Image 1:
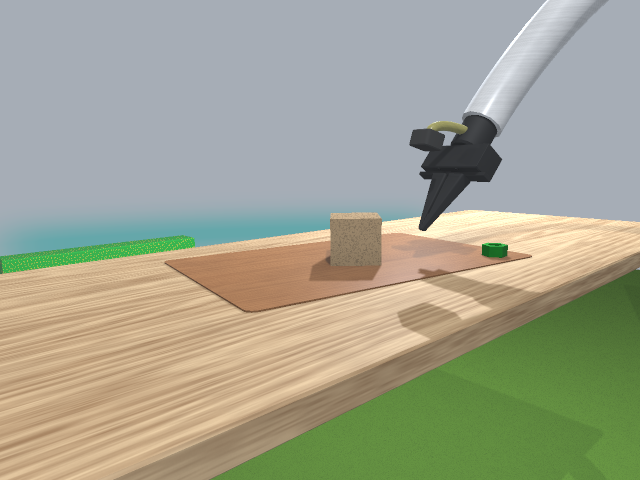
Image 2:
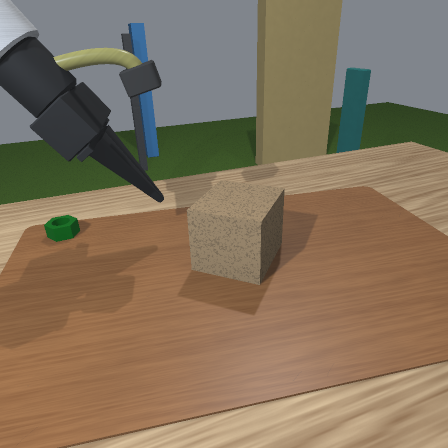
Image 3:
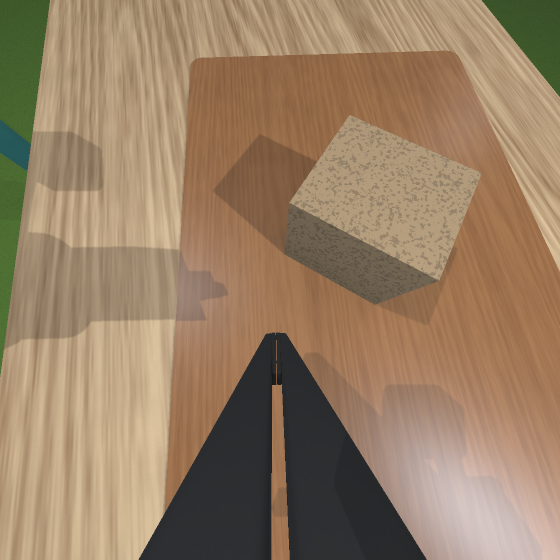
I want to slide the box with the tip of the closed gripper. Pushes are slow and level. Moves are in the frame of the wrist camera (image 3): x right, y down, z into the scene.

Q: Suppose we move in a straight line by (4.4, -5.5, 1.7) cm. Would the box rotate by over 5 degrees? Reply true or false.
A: false

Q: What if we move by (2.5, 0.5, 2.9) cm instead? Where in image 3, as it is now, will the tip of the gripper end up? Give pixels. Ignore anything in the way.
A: (314, 332)

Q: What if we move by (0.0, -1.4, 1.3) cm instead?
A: (276, 307)
